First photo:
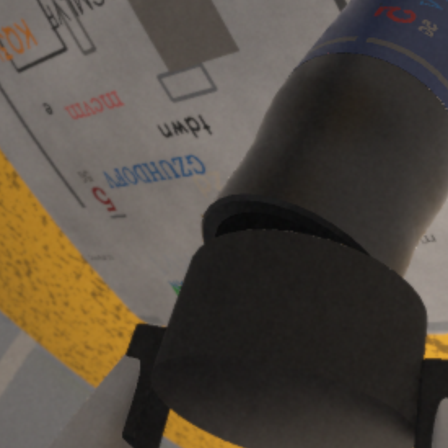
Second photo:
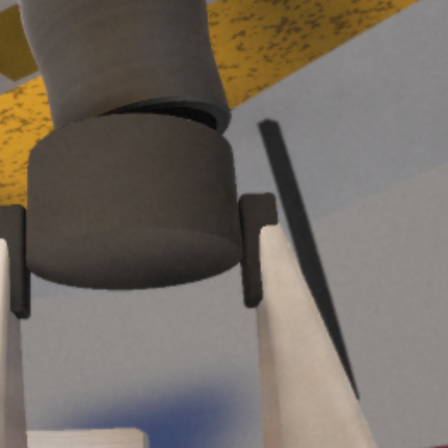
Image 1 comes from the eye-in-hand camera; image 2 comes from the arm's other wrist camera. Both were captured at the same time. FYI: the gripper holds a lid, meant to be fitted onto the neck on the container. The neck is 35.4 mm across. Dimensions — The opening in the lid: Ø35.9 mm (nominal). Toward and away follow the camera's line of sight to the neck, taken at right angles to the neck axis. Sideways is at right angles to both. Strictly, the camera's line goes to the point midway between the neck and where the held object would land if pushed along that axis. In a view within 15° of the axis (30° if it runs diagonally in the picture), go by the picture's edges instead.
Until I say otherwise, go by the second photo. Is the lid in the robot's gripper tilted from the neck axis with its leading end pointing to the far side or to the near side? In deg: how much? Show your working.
If it were straight, the lid would be seen about 70° from end-on
It's seen about 65° from end-on
Its tail end leans 70 - 65 = 5° to the near side, so its leading end points to the far side
=> 5 deg to the far side

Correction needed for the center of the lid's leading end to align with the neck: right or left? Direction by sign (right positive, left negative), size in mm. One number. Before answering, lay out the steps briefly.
Leading end at (130, 161), neck at (146, 141)
Gap along the axis ≈ 4.0 mm
Pushed straight on, it lands at (126, 143)
Its miss has a component of 20.5 px left
Scale that way ≈ 5.05 px/mm
Offset = 20.5 / 5.05 = 4.1 mm
=> 4.1

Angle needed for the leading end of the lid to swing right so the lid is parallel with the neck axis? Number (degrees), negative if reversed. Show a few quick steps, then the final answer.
Leading end at (130, 161)
20 mm back along its center line: (134, 260)
If it were straight, that would be at (154, 259)
The difference has a component of 19.1 px left
At about 5.37 px/mm, that's 19.1 / 5.37 = 3.6 mm
Its tail end leans asin(3.6 / 20) = 10° that way, so its leading end points right
=> -10

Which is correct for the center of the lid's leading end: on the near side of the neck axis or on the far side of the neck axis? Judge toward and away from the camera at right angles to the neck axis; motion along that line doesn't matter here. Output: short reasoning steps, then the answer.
The second photo: leading end at (130, 161), neck at (146, 141)
The first photo: leading end at (306, 305), neck at (291, 275)
Let g be the gap along the axis, d the offset away from the second photo's camera, and s the offset to the right in the second photo
s ≈ -4.1 mm
In the second photo it looks 3.0 mm out along the axis: 0.93 g + 0.37 d + 0.01 s = 3.0
In the first photo it looks 3.1 mm out along the axis: 0.85 g - 0.44 d + 0.27 s = 3.1
Solving: g = 4.0 mm, d = -1.8 mm
=> Near side
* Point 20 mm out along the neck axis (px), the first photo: (240, 372)
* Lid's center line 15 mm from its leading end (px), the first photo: (288, 386)
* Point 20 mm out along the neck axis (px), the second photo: (170, 236)
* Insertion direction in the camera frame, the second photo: [-0.25, -0.94, 0.23]
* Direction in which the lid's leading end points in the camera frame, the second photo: [-0.07, -0.95, 0.31]
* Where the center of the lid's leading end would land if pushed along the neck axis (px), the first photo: (315, 286)

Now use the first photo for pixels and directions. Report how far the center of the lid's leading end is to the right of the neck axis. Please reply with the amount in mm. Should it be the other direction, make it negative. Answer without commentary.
4.4

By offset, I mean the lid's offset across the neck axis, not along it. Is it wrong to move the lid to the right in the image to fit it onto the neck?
Yes
